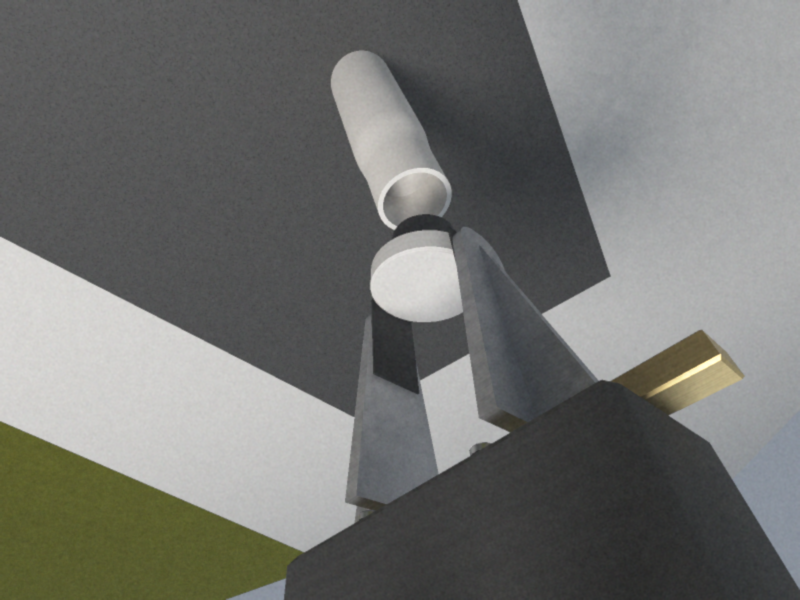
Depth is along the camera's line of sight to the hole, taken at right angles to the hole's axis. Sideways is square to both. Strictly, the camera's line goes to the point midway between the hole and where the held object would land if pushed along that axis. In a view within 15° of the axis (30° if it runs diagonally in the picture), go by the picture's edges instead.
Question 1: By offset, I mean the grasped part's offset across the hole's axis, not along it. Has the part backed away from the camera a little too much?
No
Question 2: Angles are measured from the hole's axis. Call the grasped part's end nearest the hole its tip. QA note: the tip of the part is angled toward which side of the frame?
Right
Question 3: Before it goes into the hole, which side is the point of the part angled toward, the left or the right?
It's angled toward the right.
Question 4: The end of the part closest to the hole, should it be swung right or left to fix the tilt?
It should be swung left.
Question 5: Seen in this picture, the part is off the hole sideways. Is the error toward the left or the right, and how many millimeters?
Toward the left, 2.6 mm
